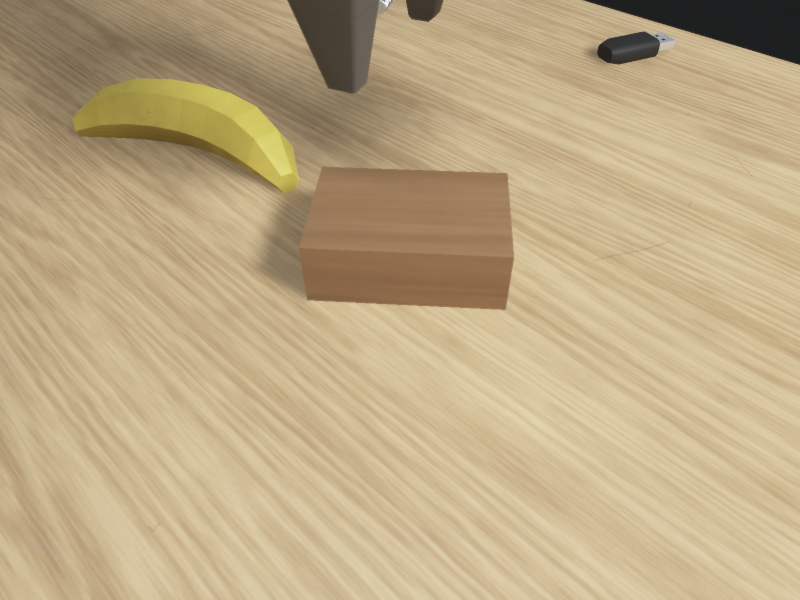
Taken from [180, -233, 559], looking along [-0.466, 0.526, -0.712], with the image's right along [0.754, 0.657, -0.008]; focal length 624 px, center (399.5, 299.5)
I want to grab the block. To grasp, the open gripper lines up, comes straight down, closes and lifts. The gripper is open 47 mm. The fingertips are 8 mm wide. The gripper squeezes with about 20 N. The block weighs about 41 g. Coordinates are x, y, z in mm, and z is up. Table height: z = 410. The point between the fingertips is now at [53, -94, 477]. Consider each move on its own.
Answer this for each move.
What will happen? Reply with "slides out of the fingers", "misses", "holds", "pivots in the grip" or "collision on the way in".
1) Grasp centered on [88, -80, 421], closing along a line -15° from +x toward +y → slides out of the fingers
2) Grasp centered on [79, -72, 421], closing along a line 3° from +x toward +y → slides out of the fingers
